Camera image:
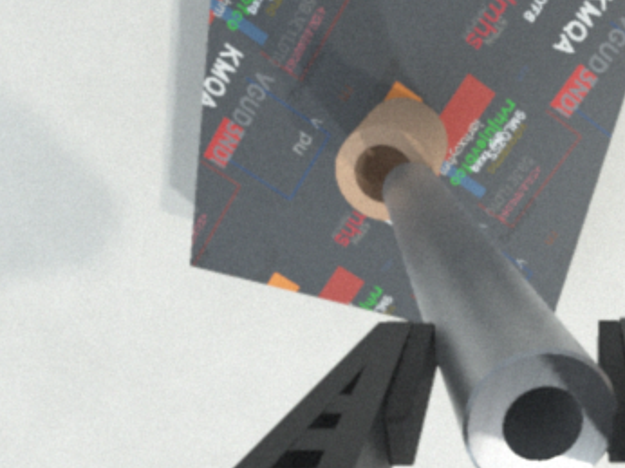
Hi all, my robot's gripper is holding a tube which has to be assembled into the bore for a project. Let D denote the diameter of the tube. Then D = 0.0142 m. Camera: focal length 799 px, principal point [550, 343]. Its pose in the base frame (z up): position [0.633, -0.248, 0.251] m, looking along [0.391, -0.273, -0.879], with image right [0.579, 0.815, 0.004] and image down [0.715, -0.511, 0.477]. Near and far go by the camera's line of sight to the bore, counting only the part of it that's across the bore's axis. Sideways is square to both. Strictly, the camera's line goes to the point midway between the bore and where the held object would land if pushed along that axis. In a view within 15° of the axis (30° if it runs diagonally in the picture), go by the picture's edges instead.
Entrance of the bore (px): [384, 174]
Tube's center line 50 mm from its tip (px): [436, 234]
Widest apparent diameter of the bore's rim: 63 px
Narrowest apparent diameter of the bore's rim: 56 px
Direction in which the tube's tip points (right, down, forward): [-0.24, -0.33, 0.91]
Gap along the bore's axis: 2.2 mm
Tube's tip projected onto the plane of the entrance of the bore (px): [413, 189]

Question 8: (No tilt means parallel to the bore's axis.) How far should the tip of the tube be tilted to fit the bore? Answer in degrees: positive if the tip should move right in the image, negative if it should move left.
+7°

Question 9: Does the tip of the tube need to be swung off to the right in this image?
Yes.

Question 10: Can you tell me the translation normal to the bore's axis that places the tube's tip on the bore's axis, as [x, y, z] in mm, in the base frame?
[-7.0, -3.3, 0.0]

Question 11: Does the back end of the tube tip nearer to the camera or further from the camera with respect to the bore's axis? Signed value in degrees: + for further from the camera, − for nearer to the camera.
-15

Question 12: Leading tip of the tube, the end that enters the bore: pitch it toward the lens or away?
Toward the lens

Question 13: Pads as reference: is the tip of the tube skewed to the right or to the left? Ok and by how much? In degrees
Left, 14°

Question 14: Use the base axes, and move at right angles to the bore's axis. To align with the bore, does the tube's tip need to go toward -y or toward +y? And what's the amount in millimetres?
-y, 3.3 mm

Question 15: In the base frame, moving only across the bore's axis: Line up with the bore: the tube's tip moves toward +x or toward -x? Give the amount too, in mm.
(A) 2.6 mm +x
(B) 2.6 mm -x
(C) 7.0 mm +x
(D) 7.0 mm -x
D

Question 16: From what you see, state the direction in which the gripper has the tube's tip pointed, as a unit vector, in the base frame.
[-0.02, -0.28, -0.96]

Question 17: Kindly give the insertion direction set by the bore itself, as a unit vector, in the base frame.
[0.00, 0.00, -1.00]
